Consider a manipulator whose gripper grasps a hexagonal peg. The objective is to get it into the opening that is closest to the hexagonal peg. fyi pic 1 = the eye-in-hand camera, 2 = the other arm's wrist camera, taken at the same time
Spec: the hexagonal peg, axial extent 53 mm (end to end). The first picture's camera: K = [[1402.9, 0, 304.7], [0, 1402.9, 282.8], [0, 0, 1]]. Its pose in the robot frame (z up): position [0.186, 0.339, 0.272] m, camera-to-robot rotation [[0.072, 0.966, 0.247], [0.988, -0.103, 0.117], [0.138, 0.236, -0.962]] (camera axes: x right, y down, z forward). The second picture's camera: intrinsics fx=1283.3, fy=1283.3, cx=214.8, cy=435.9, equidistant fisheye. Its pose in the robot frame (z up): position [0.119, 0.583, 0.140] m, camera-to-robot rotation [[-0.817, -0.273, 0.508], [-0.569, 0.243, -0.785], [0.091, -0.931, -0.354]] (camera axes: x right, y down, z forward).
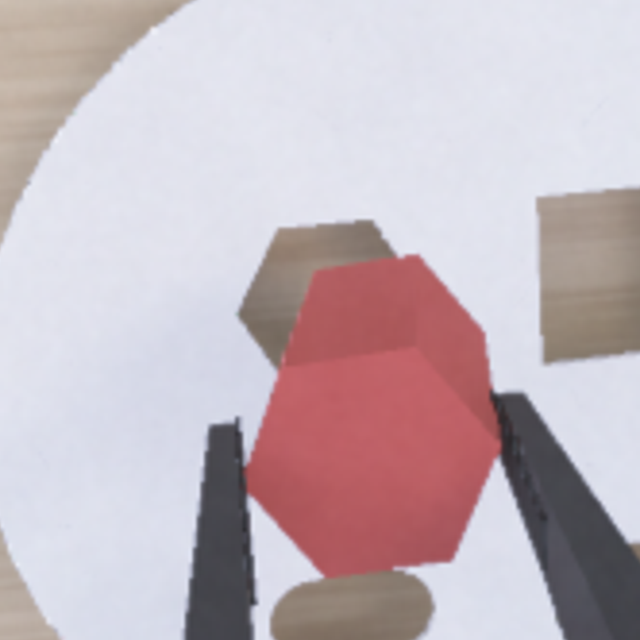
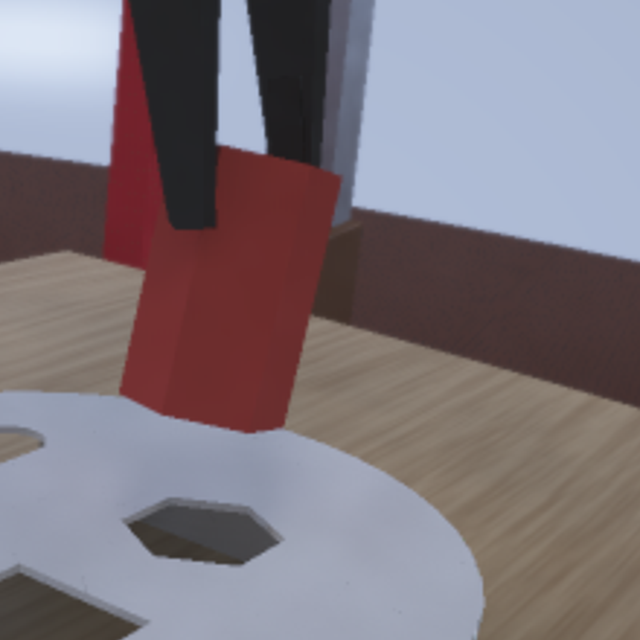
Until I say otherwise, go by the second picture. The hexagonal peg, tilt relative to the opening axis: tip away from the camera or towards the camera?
towards

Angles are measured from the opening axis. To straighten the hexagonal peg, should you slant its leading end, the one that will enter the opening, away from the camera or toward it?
away

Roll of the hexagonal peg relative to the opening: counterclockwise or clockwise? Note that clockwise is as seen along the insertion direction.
counterclockwise

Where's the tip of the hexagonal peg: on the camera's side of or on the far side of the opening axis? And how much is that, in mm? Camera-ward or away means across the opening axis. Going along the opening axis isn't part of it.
3.2 mm to the camera's side

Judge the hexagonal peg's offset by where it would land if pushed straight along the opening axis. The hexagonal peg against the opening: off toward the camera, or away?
toward the camera

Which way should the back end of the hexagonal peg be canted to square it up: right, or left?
It should be canted left.

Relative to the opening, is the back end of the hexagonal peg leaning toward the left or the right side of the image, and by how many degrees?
Toward the right side, 7 degrees

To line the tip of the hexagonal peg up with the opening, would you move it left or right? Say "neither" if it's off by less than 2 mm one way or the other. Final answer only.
right
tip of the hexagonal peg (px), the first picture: [382, 347]
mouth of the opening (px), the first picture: [330, 305]
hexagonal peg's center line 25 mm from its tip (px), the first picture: [376, 396]
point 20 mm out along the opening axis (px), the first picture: [349, 334]
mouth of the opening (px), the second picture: [203, 529]
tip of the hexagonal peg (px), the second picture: [201, 411]
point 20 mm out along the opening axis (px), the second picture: [211, 443]
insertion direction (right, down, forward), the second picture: [-0.09, 0.93, 0.35]
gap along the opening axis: 28.0 mm
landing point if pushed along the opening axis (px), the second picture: [190, 534]
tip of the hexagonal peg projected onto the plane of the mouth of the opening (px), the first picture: [353, 305]
